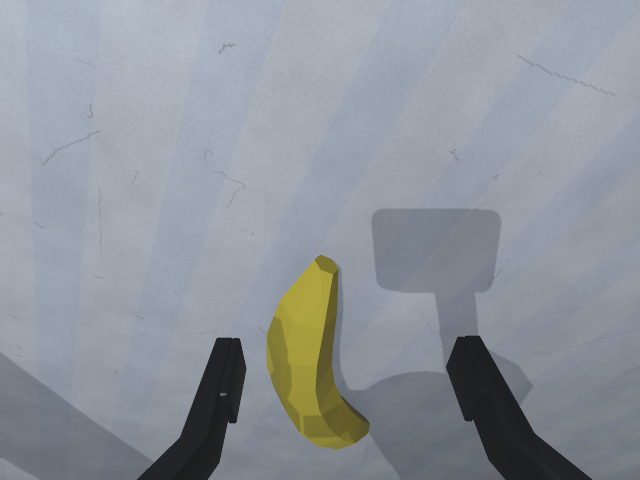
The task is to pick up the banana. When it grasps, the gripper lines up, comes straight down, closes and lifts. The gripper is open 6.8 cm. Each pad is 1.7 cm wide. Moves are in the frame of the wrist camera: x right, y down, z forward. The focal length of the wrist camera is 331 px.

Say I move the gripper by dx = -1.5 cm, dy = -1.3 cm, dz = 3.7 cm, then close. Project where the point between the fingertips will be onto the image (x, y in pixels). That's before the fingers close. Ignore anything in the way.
[307, 295]

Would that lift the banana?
Yes

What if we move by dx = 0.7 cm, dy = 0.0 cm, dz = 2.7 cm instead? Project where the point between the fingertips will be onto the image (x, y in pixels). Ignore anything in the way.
[358, 330]

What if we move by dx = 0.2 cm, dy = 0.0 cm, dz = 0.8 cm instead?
[351, 344]
